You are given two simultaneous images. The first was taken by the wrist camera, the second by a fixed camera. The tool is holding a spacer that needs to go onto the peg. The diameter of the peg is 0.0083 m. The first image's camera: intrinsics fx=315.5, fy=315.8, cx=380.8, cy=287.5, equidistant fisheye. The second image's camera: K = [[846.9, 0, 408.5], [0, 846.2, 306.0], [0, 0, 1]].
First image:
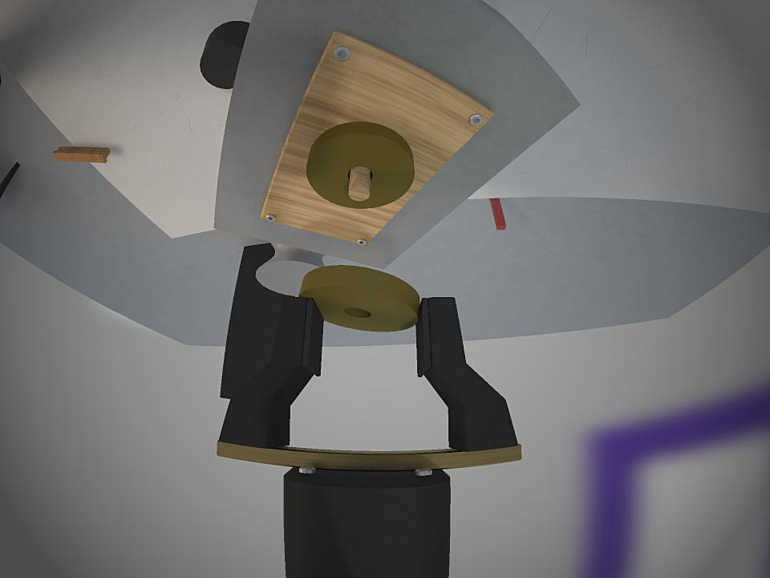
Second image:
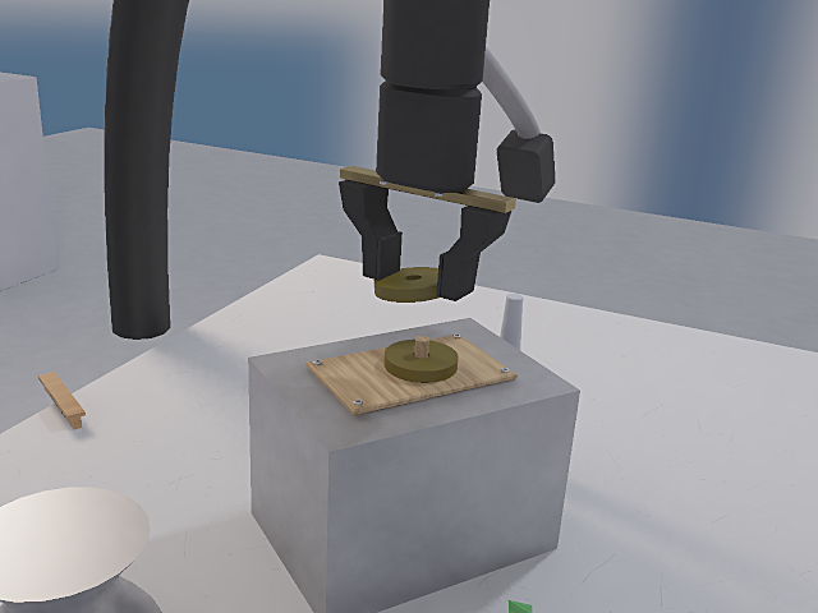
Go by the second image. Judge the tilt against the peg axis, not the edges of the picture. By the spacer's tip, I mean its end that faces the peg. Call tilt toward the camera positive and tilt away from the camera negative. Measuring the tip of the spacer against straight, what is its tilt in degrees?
+4°
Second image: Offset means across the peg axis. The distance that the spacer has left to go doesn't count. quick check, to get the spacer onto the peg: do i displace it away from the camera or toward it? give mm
away from the camera, 13 mm
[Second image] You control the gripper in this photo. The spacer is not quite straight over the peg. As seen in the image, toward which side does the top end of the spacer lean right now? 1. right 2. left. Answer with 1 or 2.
2
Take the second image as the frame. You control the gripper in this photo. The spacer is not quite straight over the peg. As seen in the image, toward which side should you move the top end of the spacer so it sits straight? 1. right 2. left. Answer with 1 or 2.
1
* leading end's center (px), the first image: (360, 293)
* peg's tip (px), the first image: (359, 194)
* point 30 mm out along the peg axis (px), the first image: (355, 261)
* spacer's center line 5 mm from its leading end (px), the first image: (358, 306)
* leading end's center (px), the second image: (413, 290)
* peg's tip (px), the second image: (422, 338)
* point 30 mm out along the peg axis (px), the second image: (425, 291)
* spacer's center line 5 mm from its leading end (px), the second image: (413, 282)
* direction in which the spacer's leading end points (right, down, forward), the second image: [0.07, 0.95, 0.31]
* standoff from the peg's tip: 35 mm
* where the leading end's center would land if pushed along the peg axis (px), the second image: (410, 347)
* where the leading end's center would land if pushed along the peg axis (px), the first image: (363, 217)
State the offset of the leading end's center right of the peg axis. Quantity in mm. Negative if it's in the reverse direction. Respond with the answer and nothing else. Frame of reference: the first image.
2
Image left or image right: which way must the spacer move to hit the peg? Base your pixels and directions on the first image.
Image left
